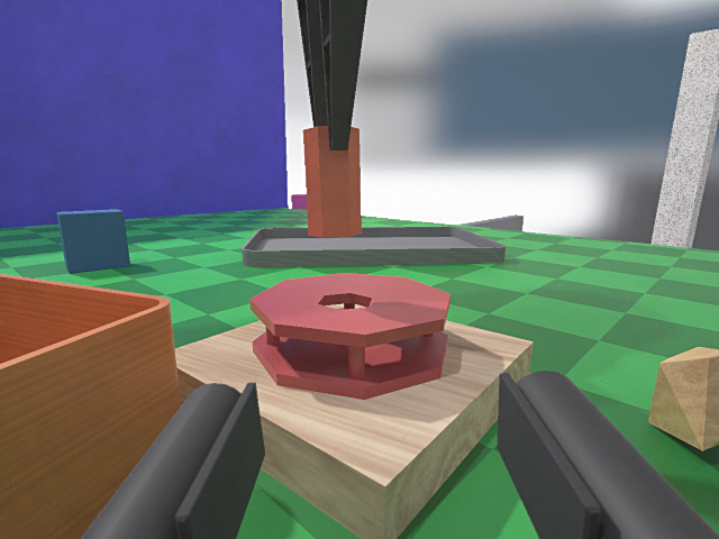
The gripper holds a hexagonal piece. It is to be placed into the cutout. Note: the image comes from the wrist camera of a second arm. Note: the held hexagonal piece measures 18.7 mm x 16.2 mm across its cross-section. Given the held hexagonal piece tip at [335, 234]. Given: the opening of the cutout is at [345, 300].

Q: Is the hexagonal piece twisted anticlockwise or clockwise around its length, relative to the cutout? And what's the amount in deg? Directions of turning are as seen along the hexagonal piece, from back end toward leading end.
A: Clockwise, 15°

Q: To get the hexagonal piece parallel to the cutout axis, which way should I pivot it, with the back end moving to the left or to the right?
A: Right

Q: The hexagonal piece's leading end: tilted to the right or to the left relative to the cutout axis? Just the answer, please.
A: Right

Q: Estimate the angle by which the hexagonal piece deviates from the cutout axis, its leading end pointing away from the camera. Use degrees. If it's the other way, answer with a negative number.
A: -2

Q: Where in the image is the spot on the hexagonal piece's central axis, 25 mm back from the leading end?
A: [332, 160]

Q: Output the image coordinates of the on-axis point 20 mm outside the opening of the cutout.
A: [345, 245]

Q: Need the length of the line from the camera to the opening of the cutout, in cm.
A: 14.8 cm

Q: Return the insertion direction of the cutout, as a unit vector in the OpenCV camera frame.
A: [0.00, 0.97, 0.25]

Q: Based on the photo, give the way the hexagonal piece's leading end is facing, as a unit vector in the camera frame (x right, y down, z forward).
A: [0.03, 0.97, 0.22]

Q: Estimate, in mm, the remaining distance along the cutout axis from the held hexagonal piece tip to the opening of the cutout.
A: 23.2 mm

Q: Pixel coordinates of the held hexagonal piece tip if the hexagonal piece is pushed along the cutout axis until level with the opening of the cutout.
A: [335, 298]

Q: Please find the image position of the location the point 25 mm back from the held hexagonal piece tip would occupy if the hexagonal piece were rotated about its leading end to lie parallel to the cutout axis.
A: [334, 159]

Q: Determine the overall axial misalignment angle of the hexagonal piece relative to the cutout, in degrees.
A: 3°
